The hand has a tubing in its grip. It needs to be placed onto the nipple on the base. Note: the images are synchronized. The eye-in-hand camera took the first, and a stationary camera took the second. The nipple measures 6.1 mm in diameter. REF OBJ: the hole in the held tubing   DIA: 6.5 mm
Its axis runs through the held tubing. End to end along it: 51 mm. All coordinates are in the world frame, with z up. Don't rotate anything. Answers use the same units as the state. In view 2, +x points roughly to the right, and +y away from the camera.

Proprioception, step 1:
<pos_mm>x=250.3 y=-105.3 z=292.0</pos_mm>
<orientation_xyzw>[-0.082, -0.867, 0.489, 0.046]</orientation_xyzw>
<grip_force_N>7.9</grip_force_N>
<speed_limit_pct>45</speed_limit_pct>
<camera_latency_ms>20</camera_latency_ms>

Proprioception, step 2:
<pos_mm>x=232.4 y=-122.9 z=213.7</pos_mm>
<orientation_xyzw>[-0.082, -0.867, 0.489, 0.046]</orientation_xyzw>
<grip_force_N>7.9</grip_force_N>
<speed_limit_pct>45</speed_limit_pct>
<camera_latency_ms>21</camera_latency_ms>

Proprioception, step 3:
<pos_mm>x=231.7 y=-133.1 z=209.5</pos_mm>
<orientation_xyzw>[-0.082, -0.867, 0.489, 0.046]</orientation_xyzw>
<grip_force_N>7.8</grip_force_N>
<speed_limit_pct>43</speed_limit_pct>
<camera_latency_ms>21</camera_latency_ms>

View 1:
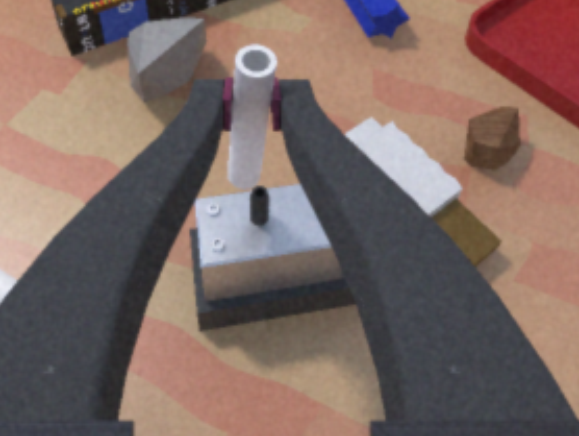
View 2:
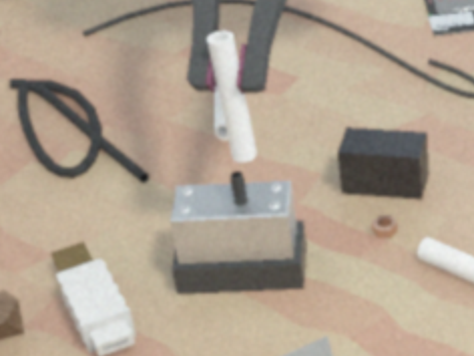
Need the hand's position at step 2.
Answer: x=232.4 y=-122.9 z=213.7
